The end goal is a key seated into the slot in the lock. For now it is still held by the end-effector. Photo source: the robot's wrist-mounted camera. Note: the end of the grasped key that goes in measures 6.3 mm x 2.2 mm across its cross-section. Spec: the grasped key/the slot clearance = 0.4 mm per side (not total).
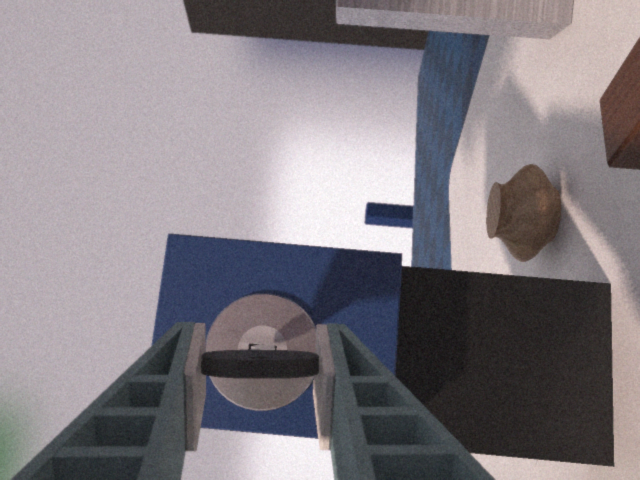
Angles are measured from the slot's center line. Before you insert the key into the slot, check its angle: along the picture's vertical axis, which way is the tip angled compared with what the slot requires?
Up
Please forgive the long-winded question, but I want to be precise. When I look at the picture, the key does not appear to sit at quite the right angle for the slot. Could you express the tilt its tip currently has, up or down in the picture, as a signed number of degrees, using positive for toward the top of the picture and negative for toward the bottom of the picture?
+9°
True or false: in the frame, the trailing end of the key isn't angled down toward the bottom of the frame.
False
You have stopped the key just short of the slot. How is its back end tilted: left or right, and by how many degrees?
Right, 5°
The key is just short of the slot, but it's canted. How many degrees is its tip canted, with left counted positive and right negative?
+5°
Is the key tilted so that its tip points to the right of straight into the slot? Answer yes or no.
no
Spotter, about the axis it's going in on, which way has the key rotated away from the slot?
Counterclockwise
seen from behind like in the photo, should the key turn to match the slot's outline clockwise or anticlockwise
clockwise
